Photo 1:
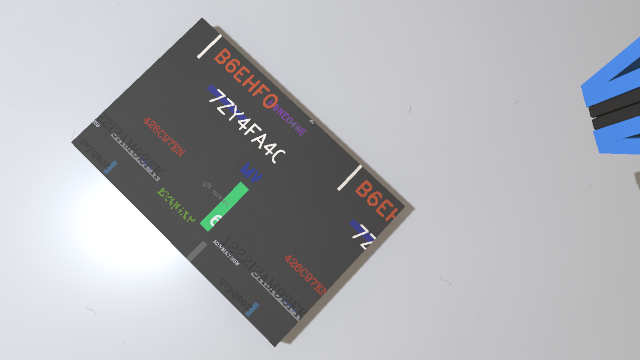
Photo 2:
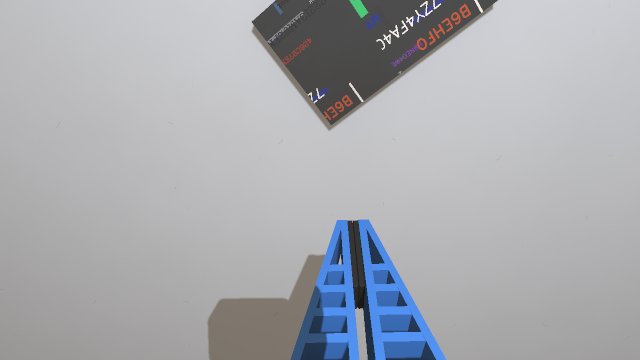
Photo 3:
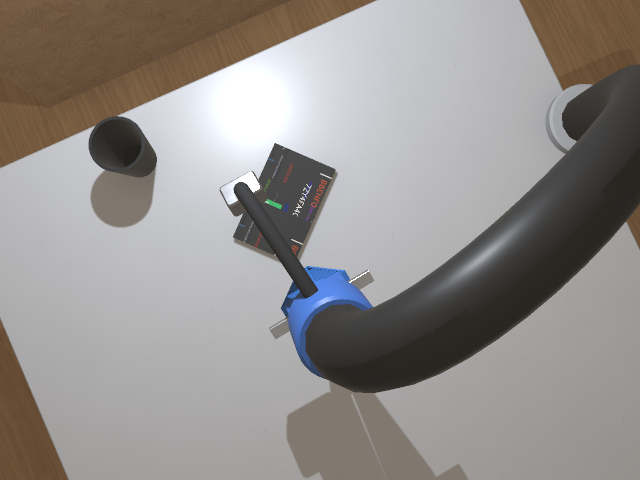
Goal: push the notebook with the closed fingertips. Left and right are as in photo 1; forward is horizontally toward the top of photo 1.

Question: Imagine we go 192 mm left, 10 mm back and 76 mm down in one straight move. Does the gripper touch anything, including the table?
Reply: No
